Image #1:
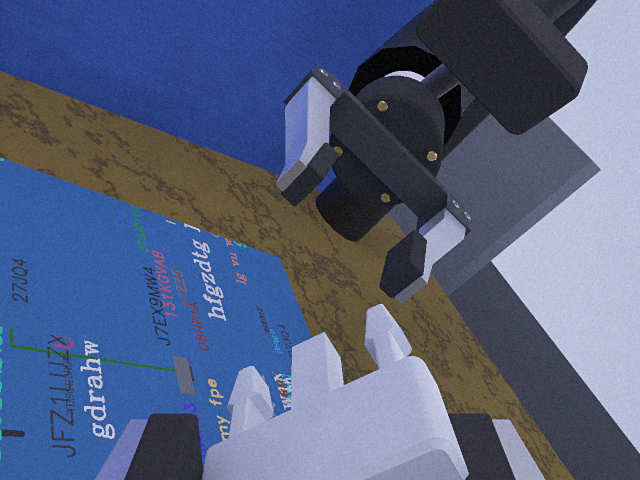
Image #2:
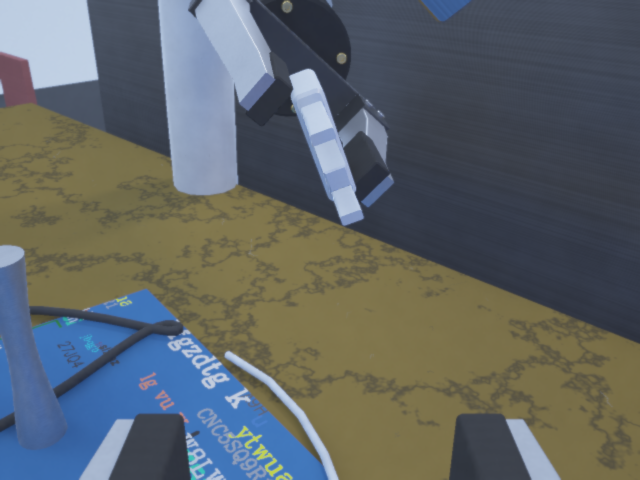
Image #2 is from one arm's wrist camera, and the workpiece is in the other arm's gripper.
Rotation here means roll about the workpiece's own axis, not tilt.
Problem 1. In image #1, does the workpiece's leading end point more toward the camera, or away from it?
away
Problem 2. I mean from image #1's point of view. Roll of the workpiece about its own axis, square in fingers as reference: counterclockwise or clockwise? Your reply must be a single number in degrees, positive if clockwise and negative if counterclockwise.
-28
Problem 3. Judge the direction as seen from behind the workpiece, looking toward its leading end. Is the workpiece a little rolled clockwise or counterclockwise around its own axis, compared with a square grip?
counterclockwise
